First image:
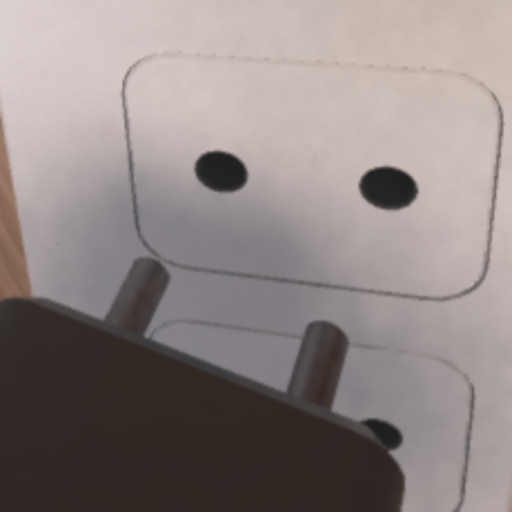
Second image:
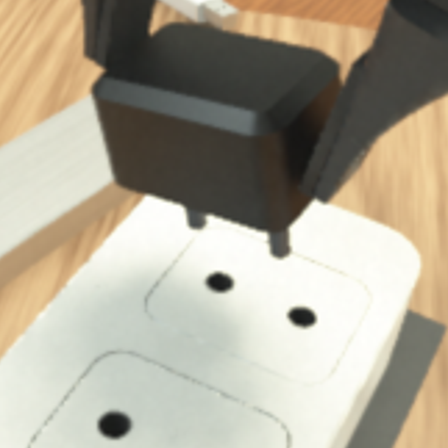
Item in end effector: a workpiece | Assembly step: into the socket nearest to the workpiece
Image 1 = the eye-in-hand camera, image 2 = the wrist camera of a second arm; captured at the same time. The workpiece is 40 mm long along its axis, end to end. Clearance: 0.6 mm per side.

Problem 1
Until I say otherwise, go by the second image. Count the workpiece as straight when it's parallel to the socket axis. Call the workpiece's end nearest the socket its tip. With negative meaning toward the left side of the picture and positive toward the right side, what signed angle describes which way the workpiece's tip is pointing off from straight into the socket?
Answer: +11°
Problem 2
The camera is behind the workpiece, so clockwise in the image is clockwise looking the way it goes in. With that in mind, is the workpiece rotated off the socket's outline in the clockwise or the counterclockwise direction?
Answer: It's rotated off in the clockwise direction.
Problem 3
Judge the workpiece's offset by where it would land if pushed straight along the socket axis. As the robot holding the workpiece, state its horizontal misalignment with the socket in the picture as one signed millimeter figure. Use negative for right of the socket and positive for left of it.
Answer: +6 mm
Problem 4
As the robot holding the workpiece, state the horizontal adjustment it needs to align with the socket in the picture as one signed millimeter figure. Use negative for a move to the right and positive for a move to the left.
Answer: -6 mm
